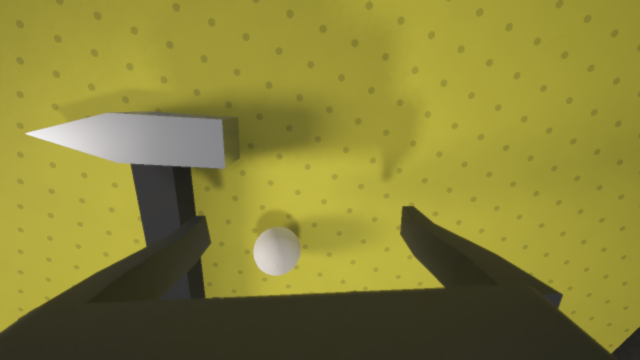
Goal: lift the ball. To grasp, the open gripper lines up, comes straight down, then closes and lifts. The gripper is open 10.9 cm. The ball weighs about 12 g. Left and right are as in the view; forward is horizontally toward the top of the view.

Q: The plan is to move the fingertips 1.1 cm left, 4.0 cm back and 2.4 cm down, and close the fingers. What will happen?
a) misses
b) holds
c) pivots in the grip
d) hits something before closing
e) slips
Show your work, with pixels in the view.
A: Open fingertips: [215, 262] and [367, 255]
Their height above the table: 2.0 cm
Way in: clear.
The fingers overlap it by 1.4 cm from their tips.
Width at the pads: 3.1 cm
Once gripped, the pads press on it about 10° from head-on.
Weight: about 12 g
Center of mass: [277, 250], 0.5 cm horizontally from the middle of where it's gripped
The pads can hold that.
Answer: b
